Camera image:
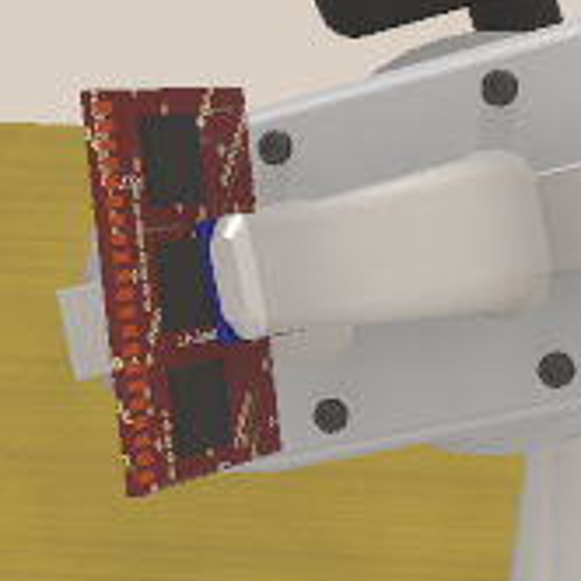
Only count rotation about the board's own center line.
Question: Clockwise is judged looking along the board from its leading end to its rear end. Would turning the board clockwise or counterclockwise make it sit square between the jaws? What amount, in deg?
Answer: 7° counterclockwise

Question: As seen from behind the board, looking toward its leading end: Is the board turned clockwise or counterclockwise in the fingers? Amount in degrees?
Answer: 7° counterclockwise

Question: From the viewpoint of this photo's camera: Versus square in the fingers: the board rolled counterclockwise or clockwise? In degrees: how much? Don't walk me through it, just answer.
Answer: 7° clockwise
